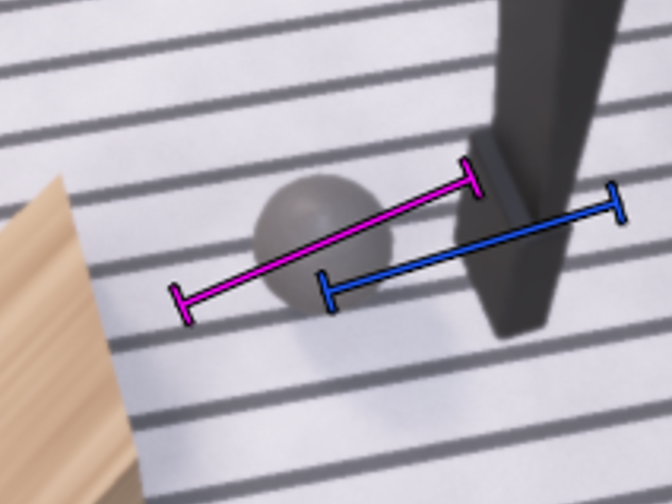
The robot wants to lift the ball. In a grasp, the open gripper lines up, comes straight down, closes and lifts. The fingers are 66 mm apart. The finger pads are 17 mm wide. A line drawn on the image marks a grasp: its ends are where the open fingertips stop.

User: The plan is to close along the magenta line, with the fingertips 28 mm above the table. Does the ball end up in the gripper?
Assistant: No
